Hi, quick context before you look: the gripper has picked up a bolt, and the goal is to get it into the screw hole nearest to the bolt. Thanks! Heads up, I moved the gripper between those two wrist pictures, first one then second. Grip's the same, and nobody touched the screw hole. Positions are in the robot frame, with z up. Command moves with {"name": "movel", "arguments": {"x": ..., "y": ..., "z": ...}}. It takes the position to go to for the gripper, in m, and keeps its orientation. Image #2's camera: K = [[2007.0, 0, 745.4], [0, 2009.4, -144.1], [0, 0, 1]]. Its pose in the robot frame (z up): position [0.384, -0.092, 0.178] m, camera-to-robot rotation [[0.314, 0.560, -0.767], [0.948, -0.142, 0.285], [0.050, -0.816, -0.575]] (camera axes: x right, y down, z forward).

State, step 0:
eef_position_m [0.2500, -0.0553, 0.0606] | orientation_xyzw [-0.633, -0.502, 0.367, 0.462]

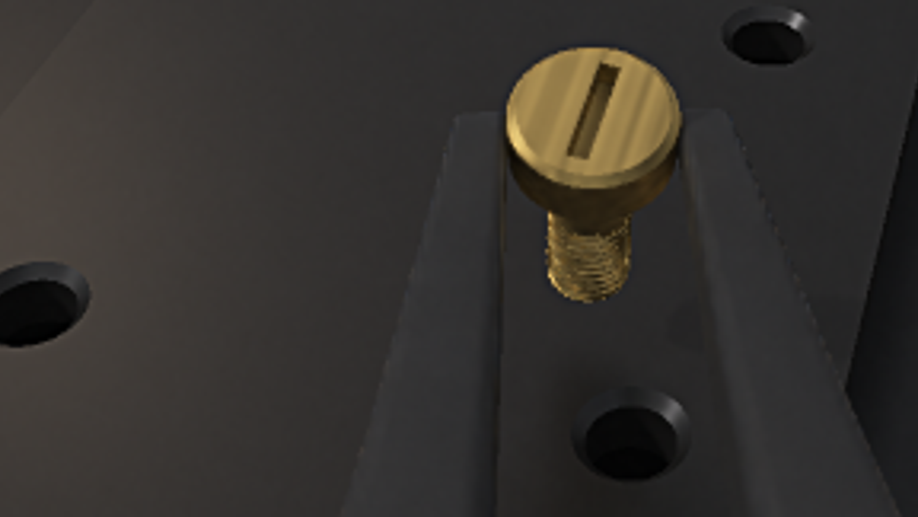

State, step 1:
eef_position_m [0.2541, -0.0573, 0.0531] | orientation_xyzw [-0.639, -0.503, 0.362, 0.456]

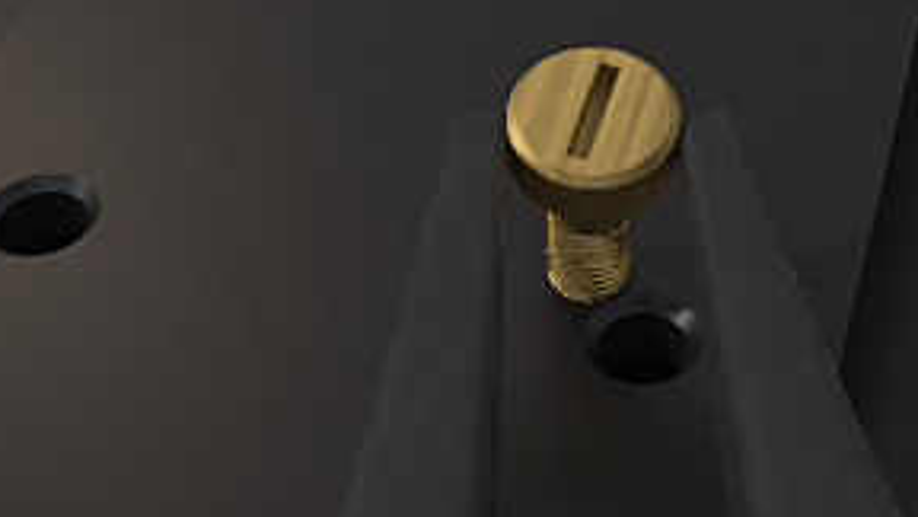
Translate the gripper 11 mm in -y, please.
{"name": "movel", "arguments": {"x": 0.2541, "y": -0.0683, "z": 0.0531}}
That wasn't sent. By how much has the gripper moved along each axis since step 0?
[0.0041, -0.0020, -0.0075]
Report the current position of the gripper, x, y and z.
[0.2541, -0.0573, 0.0531]
